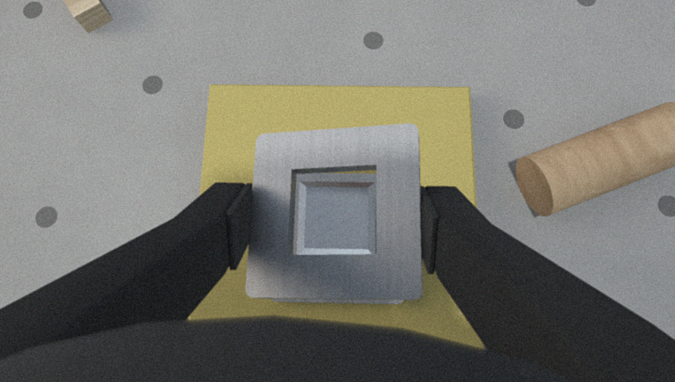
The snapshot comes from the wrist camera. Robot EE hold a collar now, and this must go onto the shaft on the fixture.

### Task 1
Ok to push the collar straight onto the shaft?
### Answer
No. Tilt the collar's tail end 12° to the right, pivoting on its lower end. Then slide it straight on.
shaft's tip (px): (336, 217)
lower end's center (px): (336, 213)
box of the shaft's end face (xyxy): [304, 186, 368, 249]
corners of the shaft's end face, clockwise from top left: (306, 186), (368, 187), (367, 249), (304, 248)
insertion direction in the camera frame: [0.01, 0.25, 0.97]
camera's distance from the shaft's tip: 12.4 cm
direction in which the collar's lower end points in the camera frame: [0.23, 0.26, 0.94]

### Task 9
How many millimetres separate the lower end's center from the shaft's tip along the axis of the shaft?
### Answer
Can't tell exactly when looking along the axis: roughly 4 to 18 mm. A look from the side would settle it.
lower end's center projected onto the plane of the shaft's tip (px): (336, 218)
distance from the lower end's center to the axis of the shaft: 0.3 mm
